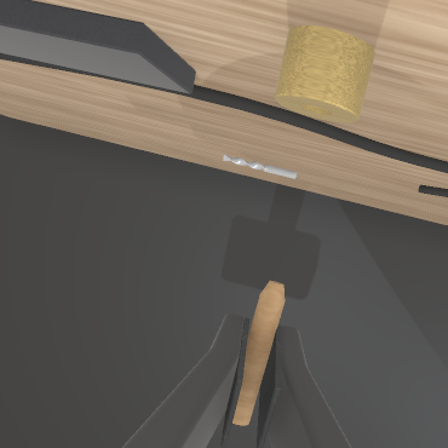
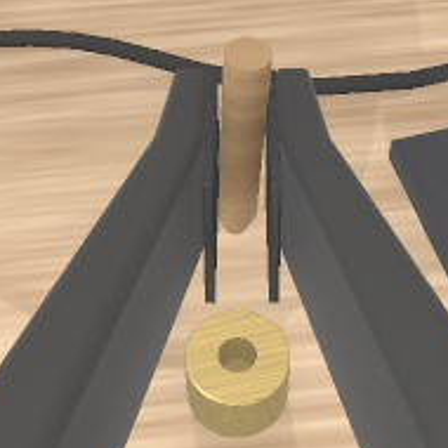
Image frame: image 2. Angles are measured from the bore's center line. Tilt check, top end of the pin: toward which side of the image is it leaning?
Right
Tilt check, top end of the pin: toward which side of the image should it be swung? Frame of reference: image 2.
Left
